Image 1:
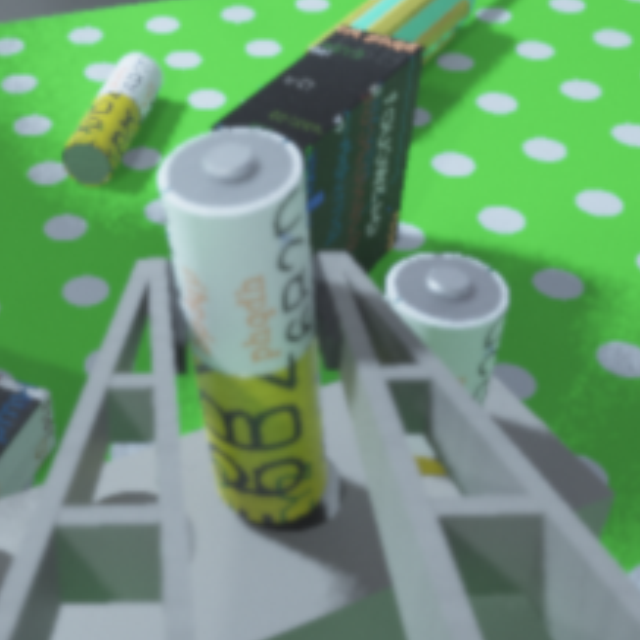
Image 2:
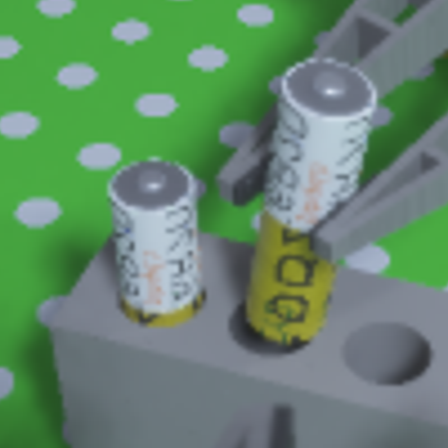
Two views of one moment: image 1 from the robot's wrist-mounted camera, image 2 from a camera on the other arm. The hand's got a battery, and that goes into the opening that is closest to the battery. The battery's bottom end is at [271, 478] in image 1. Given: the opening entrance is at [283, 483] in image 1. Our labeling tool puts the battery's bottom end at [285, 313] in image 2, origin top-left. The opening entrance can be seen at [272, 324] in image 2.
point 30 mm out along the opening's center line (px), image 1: [296, 310]

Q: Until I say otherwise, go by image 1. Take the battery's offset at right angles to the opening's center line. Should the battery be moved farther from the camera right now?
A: Yes

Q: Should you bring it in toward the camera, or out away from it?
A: Out away from it
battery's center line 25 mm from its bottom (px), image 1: [252, 342]
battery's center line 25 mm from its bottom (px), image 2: [305, 210]
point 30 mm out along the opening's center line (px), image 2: [271, 192]
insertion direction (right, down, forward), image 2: [-0.04, 0.68, 0.74]
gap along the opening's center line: 2.8 mm

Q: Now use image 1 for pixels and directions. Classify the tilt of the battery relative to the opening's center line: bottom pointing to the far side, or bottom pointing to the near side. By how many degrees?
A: far side, 4°
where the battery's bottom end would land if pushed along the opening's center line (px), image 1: [270, 492]
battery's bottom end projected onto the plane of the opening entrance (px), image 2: [285, 325]

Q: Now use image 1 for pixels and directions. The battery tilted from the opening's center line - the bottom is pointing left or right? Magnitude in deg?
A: right, 7°

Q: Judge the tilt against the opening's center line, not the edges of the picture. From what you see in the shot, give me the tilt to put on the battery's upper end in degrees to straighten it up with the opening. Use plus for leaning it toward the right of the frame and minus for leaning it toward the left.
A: 7°
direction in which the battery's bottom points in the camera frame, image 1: [0.18, 0.75, 0.64]

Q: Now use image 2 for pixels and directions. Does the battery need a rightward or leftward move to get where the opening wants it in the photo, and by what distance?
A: Leftward, 2.4 mm

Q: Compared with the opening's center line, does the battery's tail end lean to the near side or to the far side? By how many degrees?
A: near side, 3°

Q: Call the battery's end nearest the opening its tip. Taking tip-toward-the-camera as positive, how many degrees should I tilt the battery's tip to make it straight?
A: 3 degrees
